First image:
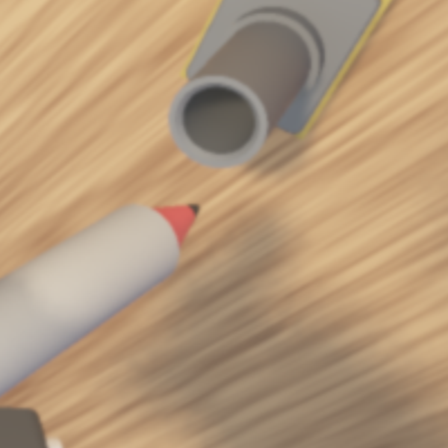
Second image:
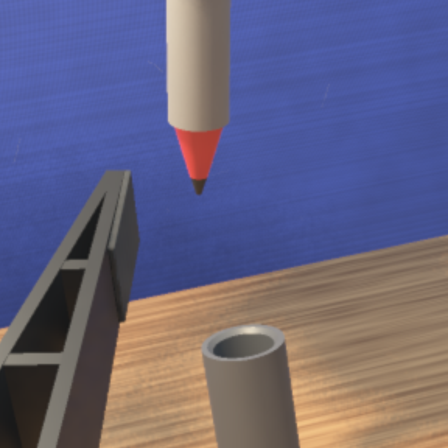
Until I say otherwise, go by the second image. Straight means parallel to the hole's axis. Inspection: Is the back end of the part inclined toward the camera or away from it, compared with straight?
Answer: The back end is inclined 9° toward the camera.
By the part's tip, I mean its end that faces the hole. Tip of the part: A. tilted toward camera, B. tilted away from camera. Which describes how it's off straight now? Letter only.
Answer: B
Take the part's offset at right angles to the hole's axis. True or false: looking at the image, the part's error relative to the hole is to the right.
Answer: False
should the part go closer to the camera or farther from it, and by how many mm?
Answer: closer to the camera, 5.9 mm
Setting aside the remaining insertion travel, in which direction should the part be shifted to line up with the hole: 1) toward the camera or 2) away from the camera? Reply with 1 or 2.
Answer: 1
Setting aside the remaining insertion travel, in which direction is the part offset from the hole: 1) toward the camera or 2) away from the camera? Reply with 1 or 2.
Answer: 2
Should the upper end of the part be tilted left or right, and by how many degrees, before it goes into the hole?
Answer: Left, 8 degrees
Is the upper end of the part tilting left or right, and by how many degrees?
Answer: Right, 8 degrees
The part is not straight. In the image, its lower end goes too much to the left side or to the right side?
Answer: left
